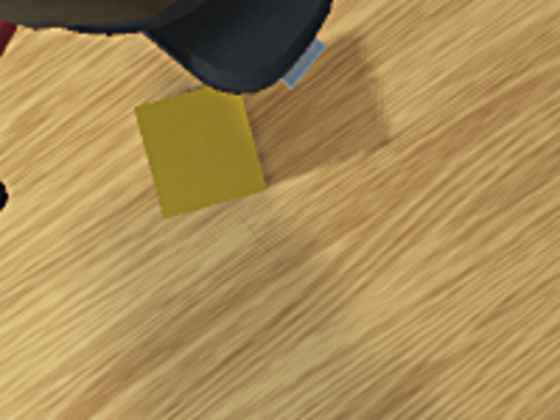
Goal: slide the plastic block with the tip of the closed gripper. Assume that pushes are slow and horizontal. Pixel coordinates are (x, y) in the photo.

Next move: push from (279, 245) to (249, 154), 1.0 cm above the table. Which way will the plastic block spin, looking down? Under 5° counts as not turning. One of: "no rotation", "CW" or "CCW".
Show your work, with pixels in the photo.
In the photo, it goes mostly up.
The center of mass is at (201, 149).
The push's line passes right of the center of mass.
Pushing up, right of the center of mass, turns it counterclockwise.
Answer: CCW
